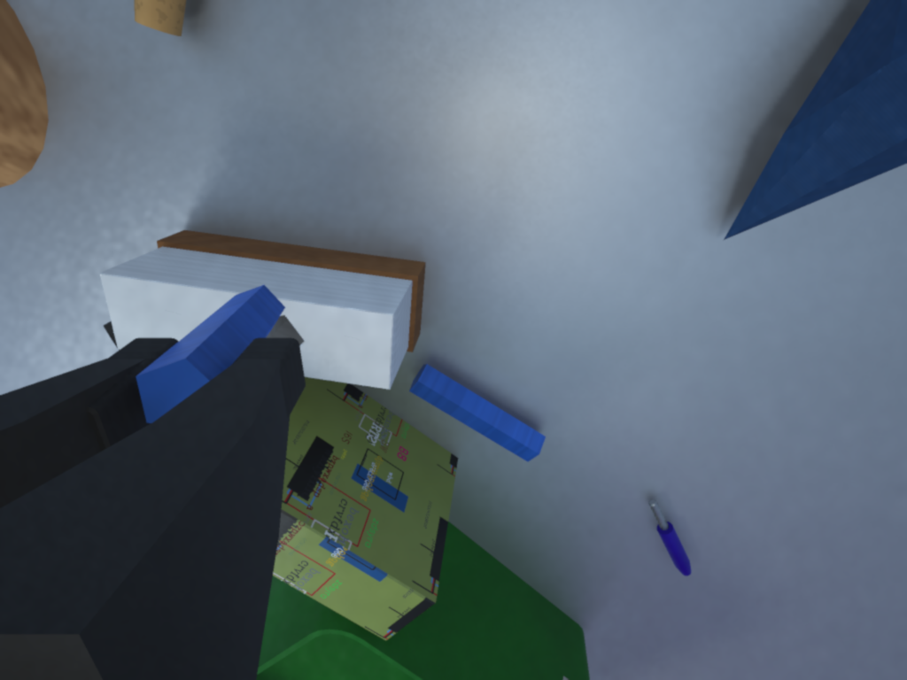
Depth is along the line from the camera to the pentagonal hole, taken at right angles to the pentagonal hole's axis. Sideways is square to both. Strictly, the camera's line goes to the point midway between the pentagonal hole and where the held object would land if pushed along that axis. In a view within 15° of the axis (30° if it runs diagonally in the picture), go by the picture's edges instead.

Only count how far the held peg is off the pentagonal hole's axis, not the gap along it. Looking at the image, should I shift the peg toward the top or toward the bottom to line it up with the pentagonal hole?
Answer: Shift it toward the bottom of the image.

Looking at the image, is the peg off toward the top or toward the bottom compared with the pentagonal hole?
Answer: It's off toward the top of the image.

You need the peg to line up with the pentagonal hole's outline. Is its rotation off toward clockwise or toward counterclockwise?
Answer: It's off toward counterclockwise.

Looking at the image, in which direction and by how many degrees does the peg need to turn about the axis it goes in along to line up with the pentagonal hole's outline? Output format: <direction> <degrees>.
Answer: clockwise 6

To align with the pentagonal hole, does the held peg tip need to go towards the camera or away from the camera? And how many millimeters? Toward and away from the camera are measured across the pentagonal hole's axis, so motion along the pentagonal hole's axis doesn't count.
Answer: Away, 10.4 mm

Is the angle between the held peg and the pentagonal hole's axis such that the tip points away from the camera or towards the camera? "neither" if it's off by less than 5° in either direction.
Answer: Away
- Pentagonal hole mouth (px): x=278, y=337
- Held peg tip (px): x=259, y=308
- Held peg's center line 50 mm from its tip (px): x=202, y=371
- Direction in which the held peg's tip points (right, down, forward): [-0.15, -0.31, 0.94]
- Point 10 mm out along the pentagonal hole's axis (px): x=263, y=351
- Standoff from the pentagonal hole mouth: 10.1 mm
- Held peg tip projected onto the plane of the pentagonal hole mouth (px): x=274, y=296
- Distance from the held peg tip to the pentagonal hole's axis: 14.6 mm
